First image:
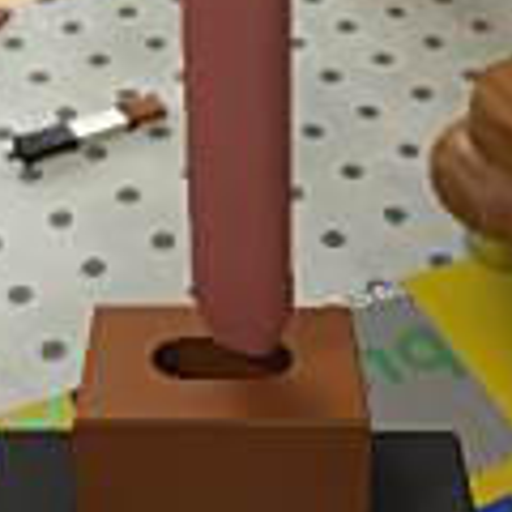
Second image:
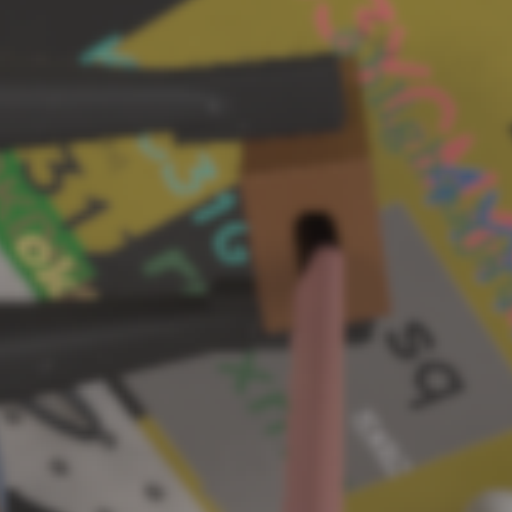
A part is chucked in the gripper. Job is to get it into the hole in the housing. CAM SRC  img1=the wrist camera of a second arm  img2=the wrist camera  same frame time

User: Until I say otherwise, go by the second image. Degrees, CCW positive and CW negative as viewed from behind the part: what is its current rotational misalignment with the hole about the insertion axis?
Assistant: -34.1°
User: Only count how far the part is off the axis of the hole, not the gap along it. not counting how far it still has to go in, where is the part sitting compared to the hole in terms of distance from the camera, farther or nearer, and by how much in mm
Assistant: farther, 1.8 mm
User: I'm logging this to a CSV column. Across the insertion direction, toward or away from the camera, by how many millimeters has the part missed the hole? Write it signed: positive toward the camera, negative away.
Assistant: -1.8
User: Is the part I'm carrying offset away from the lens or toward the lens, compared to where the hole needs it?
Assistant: It's offset away from the lens.
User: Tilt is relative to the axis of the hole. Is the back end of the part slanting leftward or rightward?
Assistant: It slants leftward.
